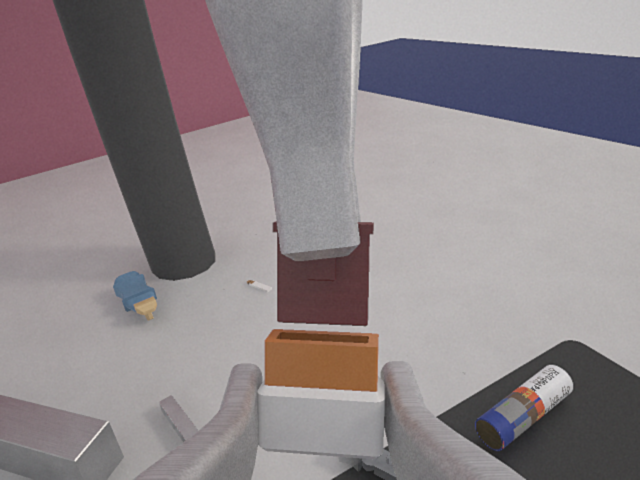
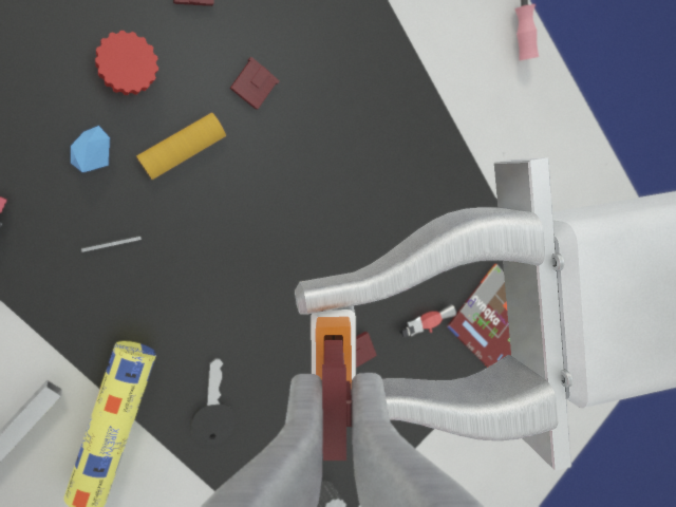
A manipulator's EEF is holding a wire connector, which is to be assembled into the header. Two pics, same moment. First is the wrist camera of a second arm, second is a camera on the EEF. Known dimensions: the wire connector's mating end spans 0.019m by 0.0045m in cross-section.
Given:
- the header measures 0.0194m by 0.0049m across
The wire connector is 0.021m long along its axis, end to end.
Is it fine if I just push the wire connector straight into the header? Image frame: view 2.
Yes. It's lined up and straight, so guide it straight in.
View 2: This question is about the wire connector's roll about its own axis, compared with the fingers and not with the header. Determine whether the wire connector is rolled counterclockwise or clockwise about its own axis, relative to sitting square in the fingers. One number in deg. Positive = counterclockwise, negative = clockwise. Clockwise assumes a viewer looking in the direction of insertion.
0
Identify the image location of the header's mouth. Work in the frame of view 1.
(322, 337)
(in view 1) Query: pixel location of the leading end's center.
(322, 321)
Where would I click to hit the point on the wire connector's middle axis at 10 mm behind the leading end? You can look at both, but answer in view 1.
(323, 275)
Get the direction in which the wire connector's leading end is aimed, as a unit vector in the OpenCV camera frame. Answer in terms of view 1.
[-0.01, 0.99, 0.12]
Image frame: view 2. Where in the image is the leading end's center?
(333, 376)
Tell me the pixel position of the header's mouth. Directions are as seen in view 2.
(333, 371)
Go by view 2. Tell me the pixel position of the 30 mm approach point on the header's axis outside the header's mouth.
(334, 427)
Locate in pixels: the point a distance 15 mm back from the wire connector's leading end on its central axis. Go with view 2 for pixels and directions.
(334, 402)
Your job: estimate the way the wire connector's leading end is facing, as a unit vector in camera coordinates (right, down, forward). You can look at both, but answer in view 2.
[-0.01, -0.15, 0.99]
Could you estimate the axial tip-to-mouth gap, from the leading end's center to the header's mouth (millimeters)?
3
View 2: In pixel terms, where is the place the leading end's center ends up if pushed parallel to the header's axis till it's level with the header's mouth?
(333, 371)
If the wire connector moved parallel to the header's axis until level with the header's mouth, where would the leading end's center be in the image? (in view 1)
(322, 337)
